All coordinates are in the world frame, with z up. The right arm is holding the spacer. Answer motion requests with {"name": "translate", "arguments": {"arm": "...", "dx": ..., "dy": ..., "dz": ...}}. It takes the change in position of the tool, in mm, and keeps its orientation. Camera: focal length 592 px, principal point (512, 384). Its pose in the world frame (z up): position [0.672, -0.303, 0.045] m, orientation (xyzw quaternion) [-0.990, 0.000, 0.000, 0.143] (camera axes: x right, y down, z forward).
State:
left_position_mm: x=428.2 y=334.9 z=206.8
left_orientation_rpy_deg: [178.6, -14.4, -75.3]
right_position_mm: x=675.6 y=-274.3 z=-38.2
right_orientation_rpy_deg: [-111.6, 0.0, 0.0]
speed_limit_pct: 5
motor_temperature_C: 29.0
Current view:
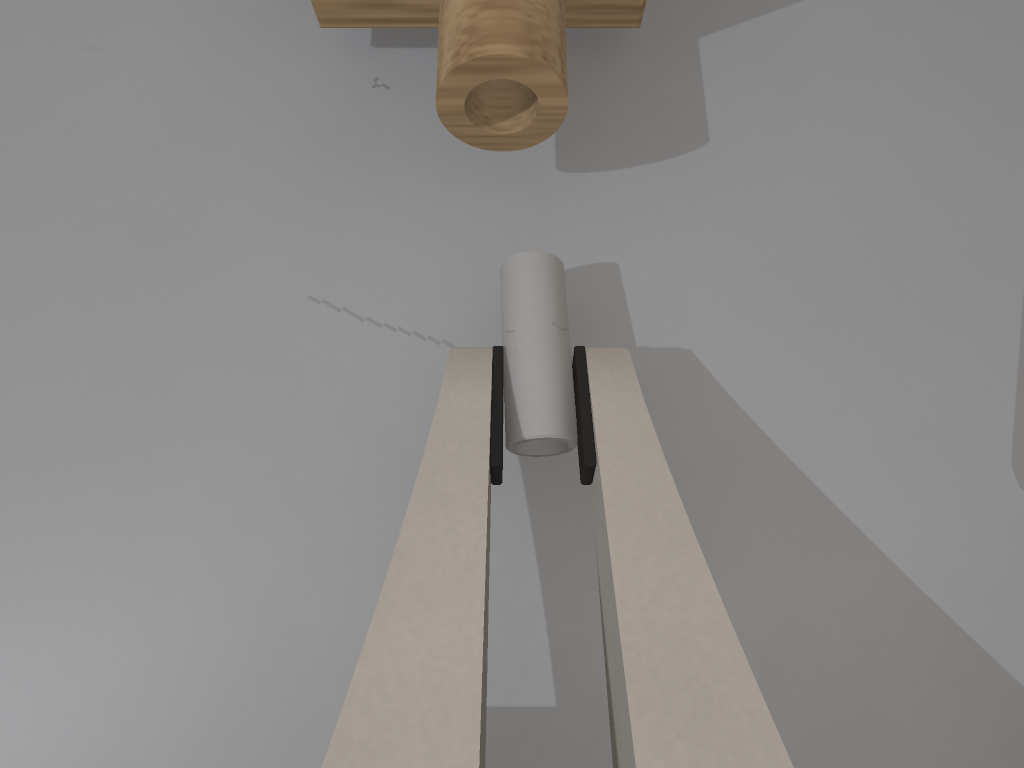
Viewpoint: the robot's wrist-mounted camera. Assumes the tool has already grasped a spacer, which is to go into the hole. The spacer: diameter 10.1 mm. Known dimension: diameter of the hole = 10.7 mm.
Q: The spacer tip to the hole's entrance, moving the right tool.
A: {"name": "translate", "arguments": {"arm": "right", "dx": -4.6, "dy": 17.9, "dz": 14.6}}
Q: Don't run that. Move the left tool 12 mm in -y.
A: {"name": "translate", "arguments": {"arm": "left", "dx": 0.0, "dy": -12.0, "dz": 0.0}}
